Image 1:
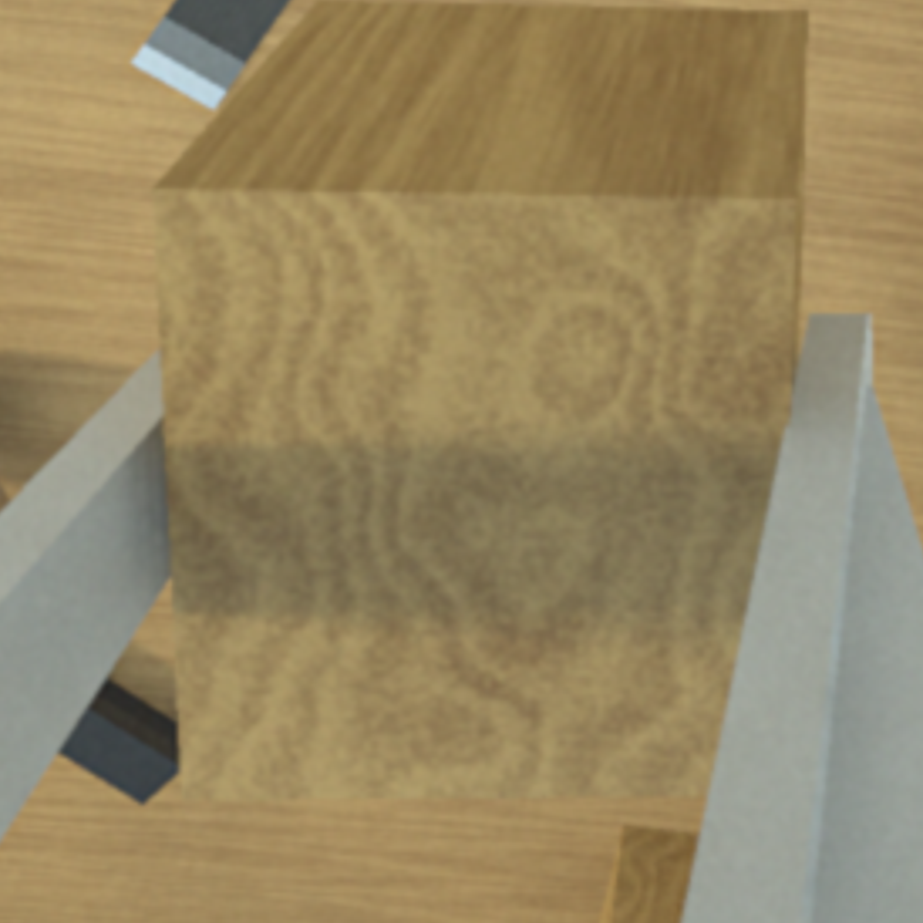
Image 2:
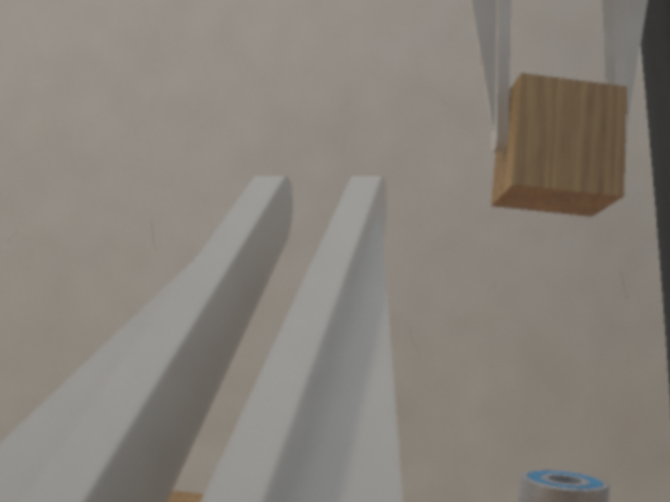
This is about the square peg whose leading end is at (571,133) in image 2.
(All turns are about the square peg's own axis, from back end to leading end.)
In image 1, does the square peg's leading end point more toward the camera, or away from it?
away
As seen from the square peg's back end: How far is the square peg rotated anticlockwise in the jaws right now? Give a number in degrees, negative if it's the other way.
4
